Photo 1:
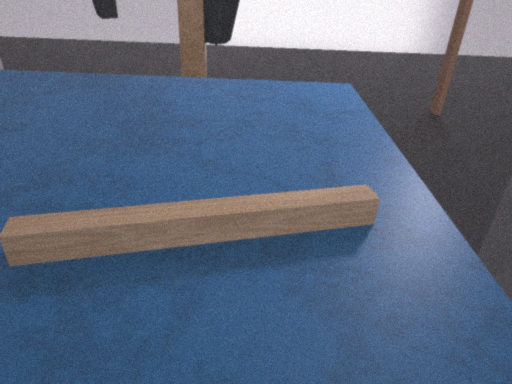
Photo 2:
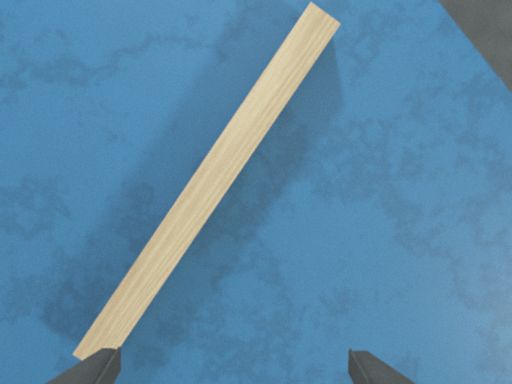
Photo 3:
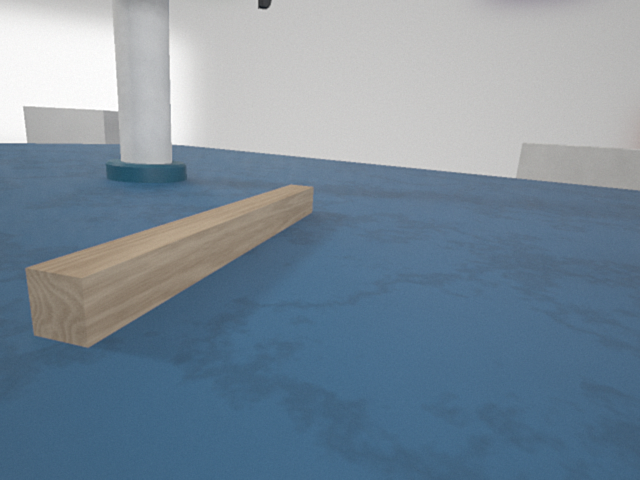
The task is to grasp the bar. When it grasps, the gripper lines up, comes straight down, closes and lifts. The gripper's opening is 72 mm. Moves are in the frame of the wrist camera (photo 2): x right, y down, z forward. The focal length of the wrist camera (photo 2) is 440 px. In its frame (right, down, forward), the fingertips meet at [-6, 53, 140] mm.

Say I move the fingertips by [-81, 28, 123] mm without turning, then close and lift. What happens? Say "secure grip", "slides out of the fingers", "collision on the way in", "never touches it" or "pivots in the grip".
pivots in the grip
